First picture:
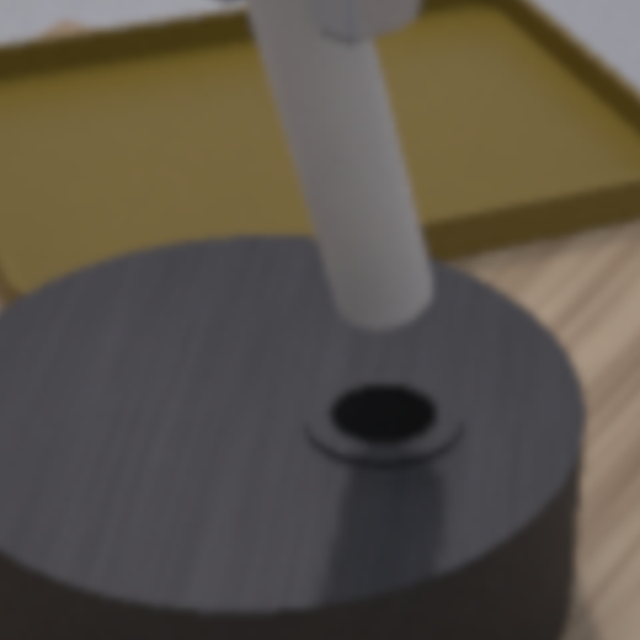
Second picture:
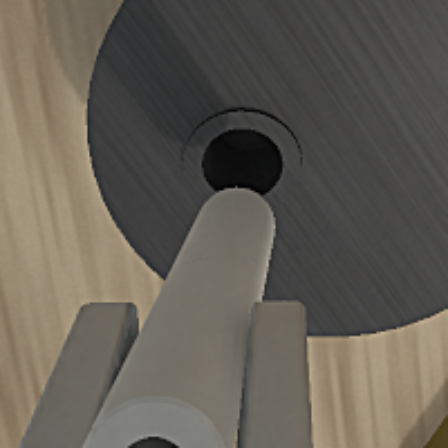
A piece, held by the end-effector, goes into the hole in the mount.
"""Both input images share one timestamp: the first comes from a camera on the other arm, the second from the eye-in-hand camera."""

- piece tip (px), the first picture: (384, 292)
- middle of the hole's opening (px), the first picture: (383, 413)
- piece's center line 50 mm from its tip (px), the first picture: (311, 24)
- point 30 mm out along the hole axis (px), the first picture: (384, 239)
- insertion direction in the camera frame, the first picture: [-0.03, 0.85, 0.53]
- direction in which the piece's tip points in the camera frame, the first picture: [0.15, 0.67, 0.73]
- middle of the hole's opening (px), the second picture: (242, 164)
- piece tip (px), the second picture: (235, 227)
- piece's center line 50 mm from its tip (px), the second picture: (199, 333)
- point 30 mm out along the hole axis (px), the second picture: (228, 255)
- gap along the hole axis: 21 mm
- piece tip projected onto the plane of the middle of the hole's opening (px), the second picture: (244, 167)
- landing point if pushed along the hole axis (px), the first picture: (383, 410)
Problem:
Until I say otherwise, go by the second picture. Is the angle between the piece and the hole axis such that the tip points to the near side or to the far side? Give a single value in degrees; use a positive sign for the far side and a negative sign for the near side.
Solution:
18
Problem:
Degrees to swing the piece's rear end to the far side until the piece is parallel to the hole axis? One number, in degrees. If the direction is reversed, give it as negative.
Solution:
18
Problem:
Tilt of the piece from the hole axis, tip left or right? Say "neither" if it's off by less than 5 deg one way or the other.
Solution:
neither
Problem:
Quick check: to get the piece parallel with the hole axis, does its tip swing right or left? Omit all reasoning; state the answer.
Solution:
left
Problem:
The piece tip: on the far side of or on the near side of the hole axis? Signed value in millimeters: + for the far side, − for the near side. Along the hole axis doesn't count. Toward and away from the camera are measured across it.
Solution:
1
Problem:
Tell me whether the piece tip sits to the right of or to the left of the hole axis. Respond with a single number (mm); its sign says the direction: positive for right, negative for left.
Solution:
1
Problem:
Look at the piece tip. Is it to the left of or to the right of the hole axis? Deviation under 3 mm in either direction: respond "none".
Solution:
none
